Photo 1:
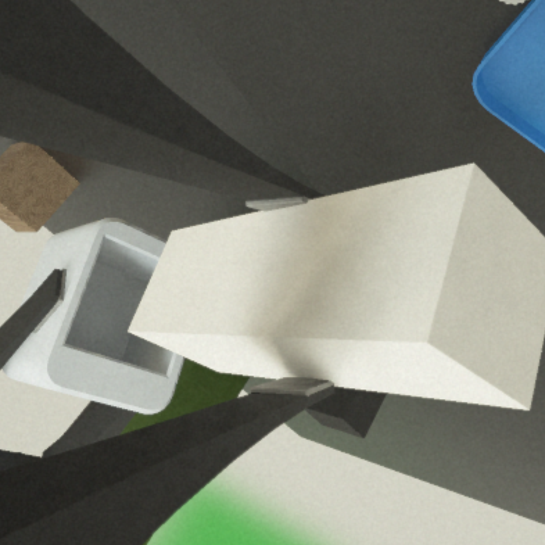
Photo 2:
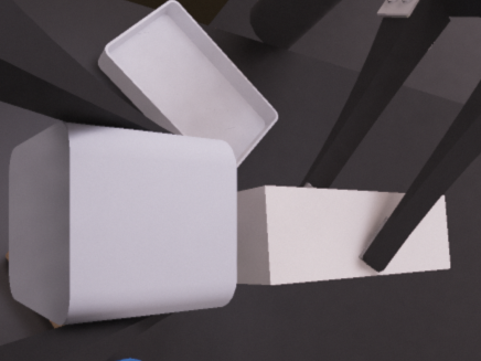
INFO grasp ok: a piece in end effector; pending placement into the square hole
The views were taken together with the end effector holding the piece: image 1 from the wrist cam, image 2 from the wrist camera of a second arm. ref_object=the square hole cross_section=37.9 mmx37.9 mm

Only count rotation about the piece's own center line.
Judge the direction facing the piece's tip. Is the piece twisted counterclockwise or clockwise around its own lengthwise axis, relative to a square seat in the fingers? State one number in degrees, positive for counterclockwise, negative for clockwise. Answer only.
26.2

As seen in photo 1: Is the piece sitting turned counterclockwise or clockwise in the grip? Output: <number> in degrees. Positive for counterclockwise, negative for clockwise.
-26.2

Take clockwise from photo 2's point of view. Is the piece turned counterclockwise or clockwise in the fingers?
counterclockwise

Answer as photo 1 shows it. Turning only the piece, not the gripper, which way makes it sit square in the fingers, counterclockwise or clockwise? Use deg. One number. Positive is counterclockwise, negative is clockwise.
26.2
